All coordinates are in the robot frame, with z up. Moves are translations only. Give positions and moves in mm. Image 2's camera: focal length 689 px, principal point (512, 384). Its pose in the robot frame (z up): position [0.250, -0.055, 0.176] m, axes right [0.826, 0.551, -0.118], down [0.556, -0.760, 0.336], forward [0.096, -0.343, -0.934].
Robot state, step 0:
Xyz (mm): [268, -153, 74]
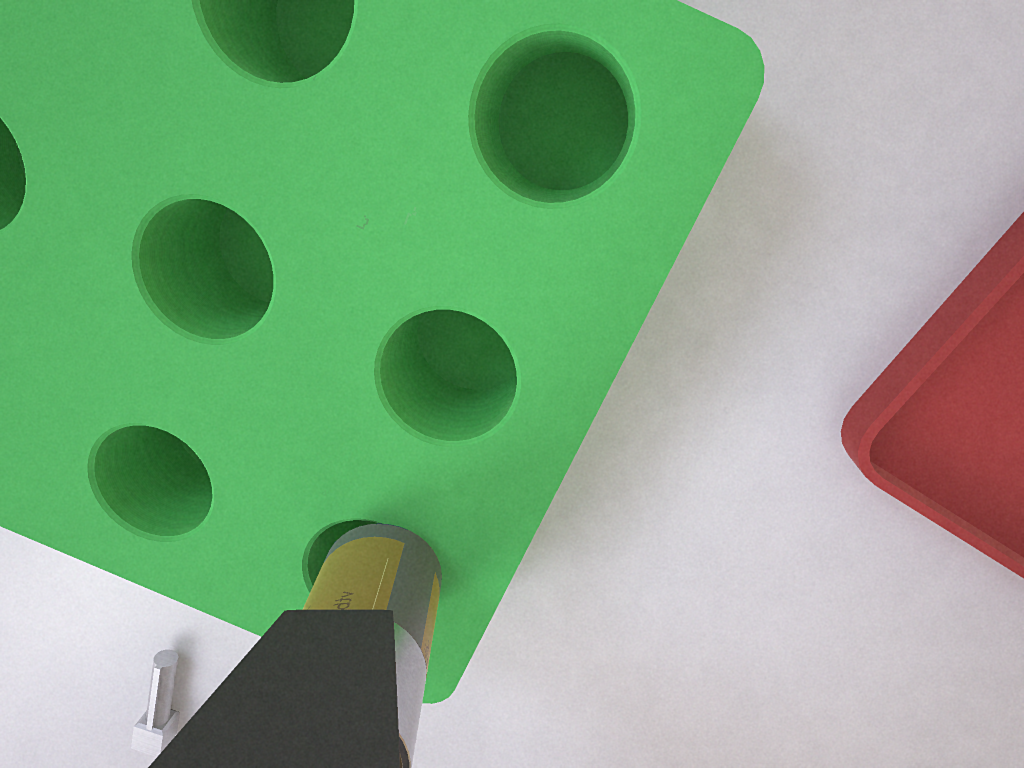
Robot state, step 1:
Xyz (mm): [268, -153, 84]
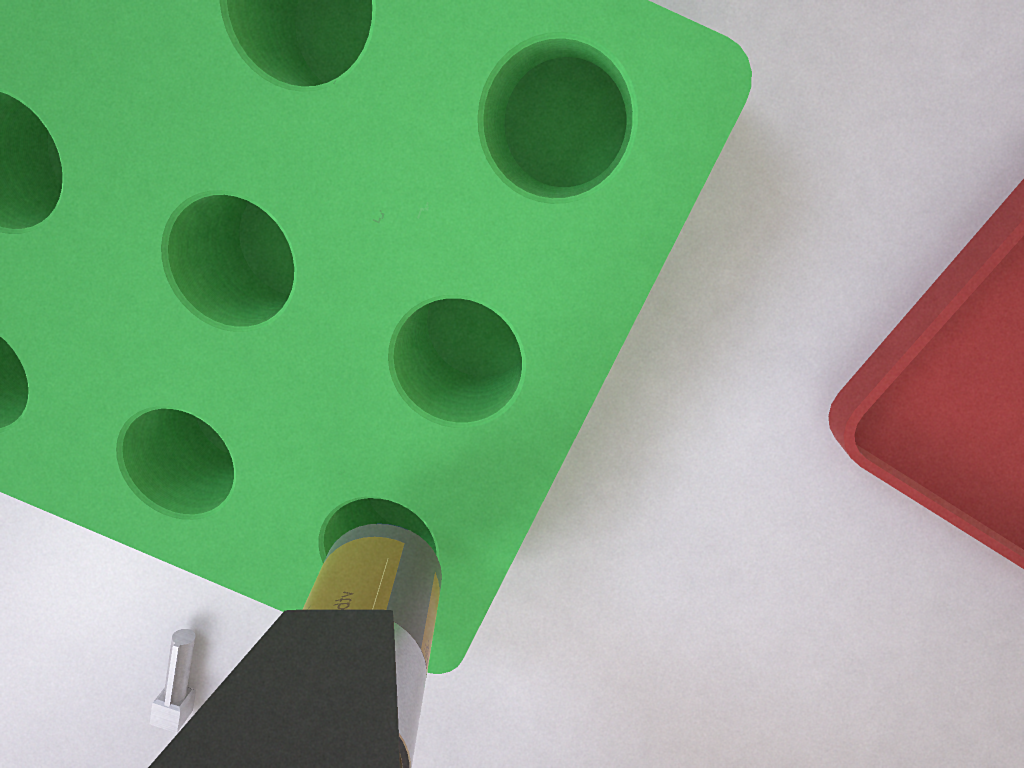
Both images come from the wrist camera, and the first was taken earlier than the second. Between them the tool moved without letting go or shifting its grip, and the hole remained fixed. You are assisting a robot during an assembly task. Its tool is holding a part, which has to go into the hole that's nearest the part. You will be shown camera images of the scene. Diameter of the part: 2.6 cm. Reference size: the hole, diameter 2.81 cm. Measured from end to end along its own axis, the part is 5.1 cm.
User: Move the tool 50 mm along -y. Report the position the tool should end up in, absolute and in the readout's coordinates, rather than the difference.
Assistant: [268, -203, 84]
